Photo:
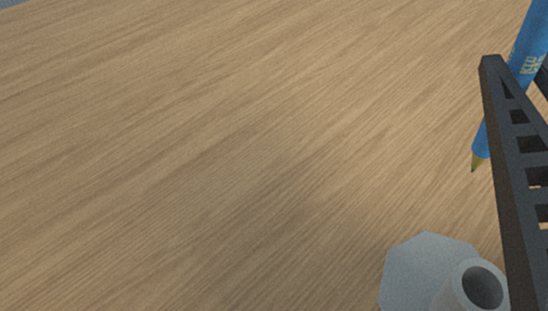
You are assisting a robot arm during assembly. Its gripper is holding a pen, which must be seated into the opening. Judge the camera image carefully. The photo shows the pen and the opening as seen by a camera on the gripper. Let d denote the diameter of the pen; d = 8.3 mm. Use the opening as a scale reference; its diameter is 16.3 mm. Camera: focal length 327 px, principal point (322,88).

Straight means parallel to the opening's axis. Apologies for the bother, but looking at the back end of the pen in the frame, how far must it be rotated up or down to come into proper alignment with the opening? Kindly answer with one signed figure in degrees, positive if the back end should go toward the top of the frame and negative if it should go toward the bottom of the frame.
+3°
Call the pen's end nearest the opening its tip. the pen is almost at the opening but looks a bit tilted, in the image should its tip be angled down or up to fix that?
its tip should be angled down.
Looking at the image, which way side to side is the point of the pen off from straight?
Right
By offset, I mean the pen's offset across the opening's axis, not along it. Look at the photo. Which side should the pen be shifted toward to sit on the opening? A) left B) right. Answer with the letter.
B
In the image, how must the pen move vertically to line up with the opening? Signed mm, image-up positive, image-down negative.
-35.9 mm
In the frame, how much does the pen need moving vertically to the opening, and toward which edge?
35.9 mm, toward the bottom edge
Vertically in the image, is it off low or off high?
High
